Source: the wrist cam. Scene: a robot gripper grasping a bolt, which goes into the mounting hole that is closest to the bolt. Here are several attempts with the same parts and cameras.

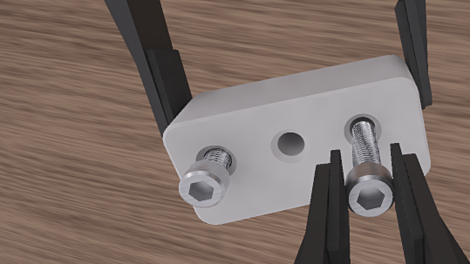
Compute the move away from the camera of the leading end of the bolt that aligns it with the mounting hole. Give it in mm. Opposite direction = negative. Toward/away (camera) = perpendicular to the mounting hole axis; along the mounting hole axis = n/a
0.0

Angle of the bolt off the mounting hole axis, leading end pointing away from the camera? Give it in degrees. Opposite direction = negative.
0

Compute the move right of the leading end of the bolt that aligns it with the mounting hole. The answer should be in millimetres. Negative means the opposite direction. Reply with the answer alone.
-0.2

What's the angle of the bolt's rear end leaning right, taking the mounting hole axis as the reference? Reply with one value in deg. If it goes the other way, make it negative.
0

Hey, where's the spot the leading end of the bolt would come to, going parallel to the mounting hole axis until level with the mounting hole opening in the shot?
(363, 131)

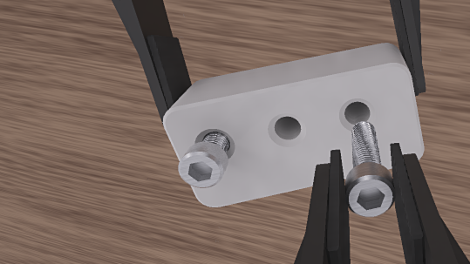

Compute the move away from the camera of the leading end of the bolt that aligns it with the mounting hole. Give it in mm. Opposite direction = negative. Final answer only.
-3.1

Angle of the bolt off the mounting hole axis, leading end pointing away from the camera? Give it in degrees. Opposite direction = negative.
0

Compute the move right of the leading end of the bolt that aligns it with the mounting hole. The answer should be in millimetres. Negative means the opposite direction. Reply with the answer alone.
-1.4

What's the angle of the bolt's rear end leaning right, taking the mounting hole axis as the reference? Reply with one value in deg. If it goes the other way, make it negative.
0

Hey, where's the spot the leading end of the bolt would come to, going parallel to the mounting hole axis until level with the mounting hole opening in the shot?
(362, 123)

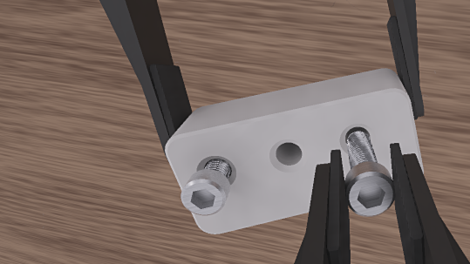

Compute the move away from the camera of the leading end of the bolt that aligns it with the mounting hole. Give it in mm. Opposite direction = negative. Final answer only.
1.8

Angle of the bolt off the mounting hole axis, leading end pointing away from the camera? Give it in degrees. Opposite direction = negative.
3

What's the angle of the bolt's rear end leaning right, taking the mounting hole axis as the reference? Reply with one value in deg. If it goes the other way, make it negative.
2

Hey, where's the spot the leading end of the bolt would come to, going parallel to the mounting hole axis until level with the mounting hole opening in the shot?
(357, 135)

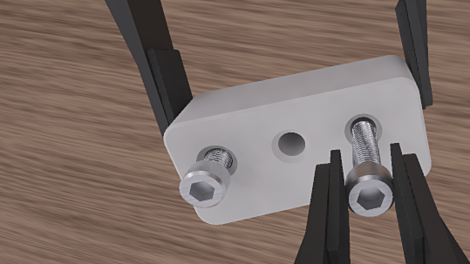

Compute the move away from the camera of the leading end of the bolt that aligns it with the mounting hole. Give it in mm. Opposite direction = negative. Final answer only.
0.0

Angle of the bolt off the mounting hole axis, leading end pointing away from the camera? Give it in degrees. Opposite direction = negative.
0

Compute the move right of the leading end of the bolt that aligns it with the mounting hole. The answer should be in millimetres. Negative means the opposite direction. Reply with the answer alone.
0.0

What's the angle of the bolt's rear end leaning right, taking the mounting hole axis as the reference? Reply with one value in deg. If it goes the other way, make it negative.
0

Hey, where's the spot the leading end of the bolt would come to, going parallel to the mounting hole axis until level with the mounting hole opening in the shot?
(363, 131)
